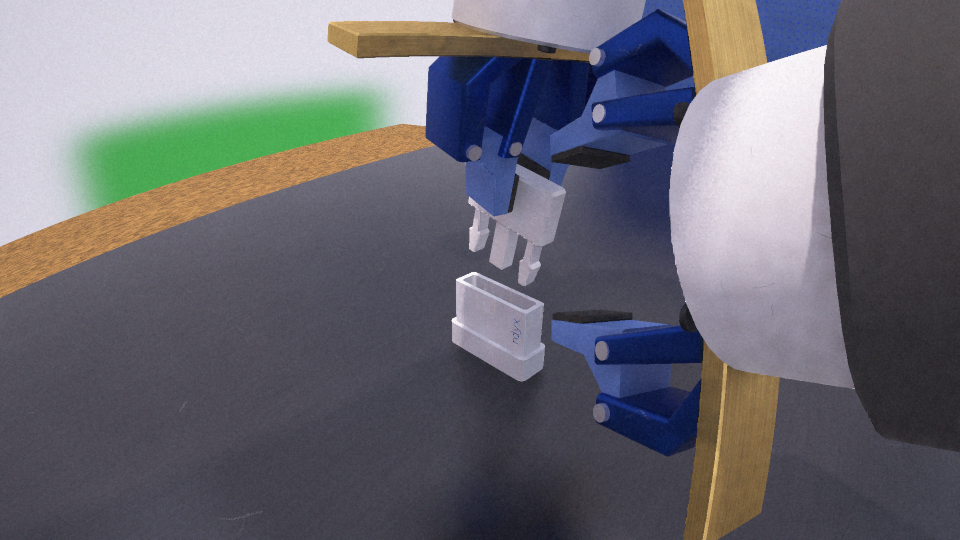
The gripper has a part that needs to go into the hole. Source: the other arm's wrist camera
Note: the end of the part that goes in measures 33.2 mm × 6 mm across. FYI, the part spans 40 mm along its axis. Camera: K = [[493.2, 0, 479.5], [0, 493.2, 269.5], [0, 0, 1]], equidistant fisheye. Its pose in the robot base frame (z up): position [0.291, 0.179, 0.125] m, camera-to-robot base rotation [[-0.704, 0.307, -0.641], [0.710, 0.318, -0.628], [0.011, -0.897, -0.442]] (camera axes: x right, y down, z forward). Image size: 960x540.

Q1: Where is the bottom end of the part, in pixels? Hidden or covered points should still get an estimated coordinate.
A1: x=500, y=264
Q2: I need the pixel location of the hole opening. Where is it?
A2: x=498, y=291
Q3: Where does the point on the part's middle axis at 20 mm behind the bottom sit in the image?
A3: x=509, y=219
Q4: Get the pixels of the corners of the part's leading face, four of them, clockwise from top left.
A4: x=468, y=248, x=479, y=244, x=534, y=281, x=523, y=286
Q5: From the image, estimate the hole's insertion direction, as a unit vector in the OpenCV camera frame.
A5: [-0.01, 0.90, 0.44]
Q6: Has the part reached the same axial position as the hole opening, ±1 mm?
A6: No
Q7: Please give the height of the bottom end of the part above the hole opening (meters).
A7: 0.0121
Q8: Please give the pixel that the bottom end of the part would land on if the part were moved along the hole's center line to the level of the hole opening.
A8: x=499, y=291
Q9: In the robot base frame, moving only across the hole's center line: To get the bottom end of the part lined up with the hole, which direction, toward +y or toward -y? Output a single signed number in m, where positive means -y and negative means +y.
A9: 0.0007
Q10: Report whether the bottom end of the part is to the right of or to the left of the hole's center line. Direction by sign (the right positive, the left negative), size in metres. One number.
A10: 0.0005
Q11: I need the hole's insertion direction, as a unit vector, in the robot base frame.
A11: [0.00, 0.00, -1.00]
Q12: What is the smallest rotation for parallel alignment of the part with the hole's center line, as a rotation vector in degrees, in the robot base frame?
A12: [12, -1, 0]
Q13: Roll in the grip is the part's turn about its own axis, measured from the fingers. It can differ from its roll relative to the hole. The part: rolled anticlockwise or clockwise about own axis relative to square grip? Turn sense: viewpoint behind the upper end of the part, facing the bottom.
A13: Anticlockwise
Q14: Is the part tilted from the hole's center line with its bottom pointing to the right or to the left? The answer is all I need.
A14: Left
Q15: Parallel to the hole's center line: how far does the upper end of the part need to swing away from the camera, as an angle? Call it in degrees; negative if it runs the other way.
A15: 9
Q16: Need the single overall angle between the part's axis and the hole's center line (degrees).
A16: 12
